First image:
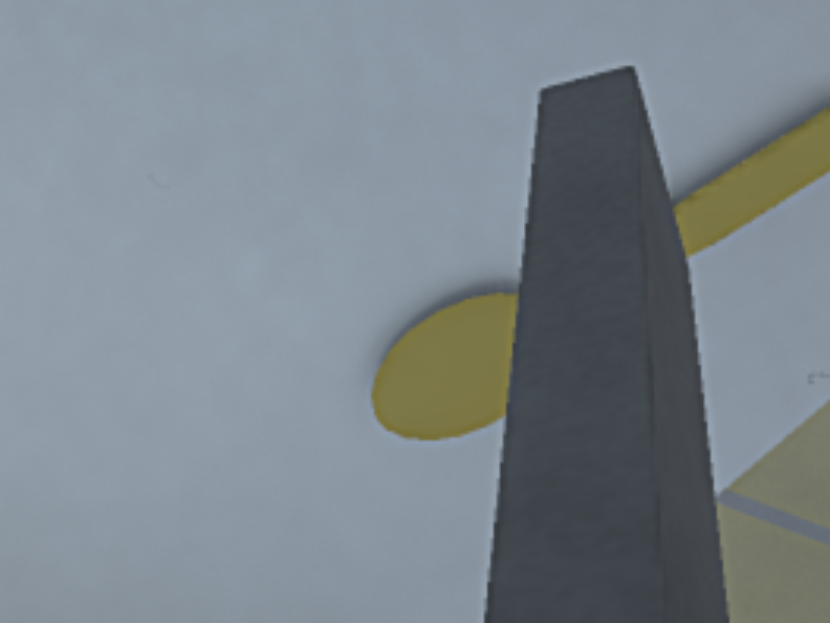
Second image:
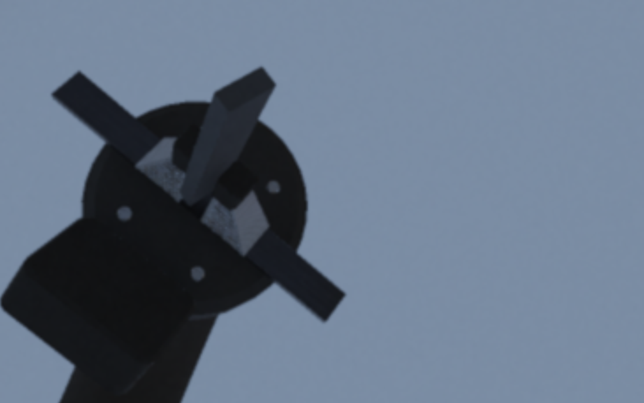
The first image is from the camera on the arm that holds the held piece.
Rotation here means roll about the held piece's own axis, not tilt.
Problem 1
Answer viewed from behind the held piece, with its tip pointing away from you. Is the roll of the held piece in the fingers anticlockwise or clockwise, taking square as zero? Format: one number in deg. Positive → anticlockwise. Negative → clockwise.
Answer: 14
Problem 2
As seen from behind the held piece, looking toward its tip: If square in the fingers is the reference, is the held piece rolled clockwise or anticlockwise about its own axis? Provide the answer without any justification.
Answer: Anticlockwise
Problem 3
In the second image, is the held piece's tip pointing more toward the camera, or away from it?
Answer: Toward
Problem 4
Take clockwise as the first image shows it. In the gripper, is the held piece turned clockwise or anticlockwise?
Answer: Anticlockwise
